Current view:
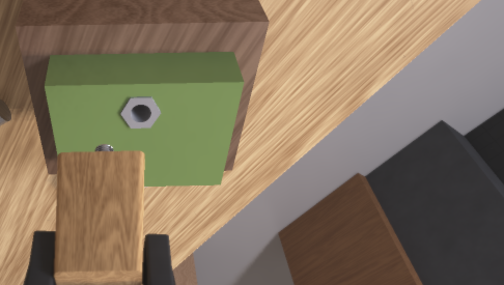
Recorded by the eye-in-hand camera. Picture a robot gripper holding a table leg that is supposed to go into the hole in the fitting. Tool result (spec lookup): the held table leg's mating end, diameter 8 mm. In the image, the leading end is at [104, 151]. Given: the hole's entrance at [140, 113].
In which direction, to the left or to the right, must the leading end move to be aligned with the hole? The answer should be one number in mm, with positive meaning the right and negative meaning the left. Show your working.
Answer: Leading end at [104, 151], hole at [140, 113]
Gap along the axis ≈ 25.7 mm
Pushed straight in, it lands at [105, 113]
Its miss has a component of 35.5 px to the left
Scale that way ≈ 2.28 px/mm
Offset = 35.5 / 2.28 = 15.6 mm
So: 15.6
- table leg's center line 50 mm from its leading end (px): [101, 251]
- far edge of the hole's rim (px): [140, 122]
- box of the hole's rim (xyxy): [130, 104, 151, 122]
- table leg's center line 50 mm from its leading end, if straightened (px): [101, 251]
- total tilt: 0 deg
